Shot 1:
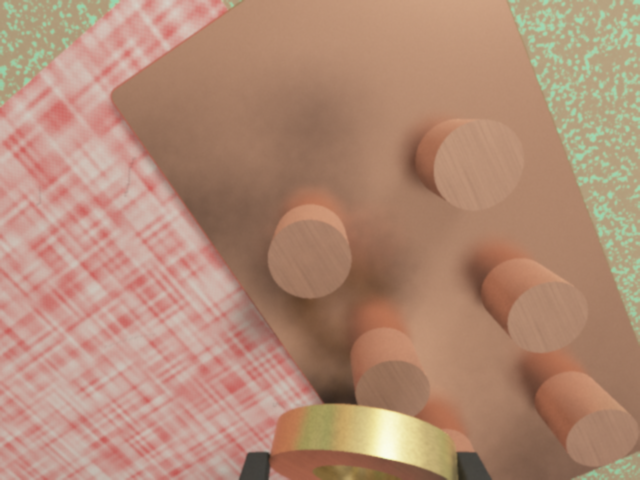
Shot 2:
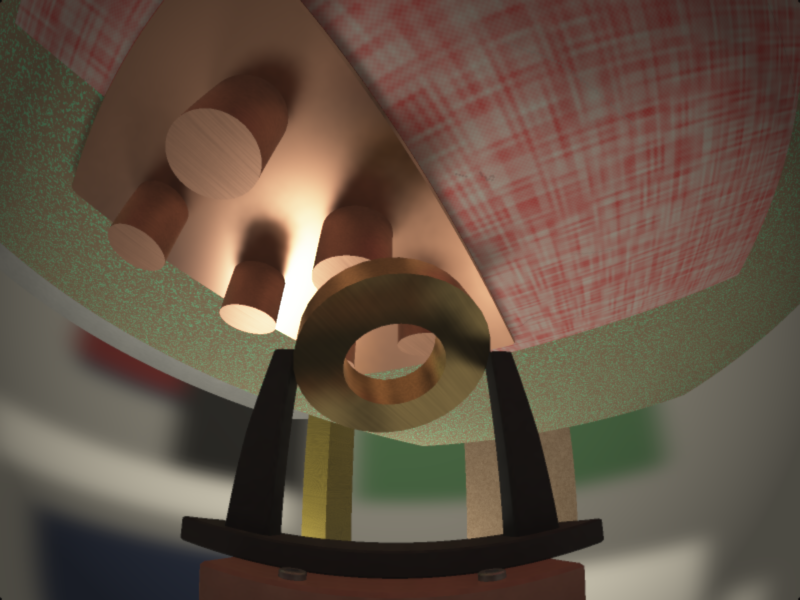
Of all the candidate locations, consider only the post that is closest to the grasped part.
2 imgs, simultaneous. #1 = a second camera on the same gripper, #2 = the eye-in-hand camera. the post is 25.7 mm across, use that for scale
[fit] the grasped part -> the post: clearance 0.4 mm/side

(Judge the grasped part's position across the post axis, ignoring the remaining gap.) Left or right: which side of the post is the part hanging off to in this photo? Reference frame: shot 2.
right
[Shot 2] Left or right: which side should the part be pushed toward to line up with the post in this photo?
left
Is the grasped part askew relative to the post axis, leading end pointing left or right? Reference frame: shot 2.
Left
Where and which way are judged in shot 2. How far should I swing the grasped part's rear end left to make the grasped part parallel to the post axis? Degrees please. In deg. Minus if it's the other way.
6.4
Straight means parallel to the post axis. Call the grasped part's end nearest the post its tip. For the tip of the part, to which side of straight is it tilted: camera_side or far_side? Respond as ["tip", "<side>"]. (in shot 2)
["tip", "far_side"]
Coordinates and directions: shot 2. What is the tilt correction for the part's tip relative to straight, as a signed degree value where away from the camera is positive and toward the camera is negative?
-31.4°
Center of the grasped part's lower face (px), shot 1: (363, 438)
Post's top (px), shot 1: (392, 392)
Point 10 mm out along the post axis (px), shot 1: (398, 412)
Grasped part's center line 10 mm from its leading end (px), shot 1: (360, 476)
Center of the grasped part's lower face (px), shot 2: (389, 344)
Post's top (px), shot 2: (351, 281)
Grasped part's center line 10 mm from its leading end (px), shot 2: (395, 366)
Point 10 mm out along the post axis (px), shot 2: (348, 309)
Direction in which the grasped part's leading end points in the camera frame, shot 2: [-0.17, -0.45, 0.88]
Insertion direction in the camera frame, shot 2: [0.00, -0.85, 0.53]
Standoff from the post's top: 0.0210 m
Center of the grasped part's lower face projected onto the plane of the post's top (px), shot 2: (391, 283)
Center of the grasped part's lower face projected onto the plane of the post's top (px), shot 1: (356, 391)
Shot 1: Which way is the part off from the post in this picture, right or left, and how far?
Left, 12.3 mm
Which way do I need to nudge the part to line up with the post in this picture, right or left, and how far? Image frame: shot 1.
Right, 12.3 mm
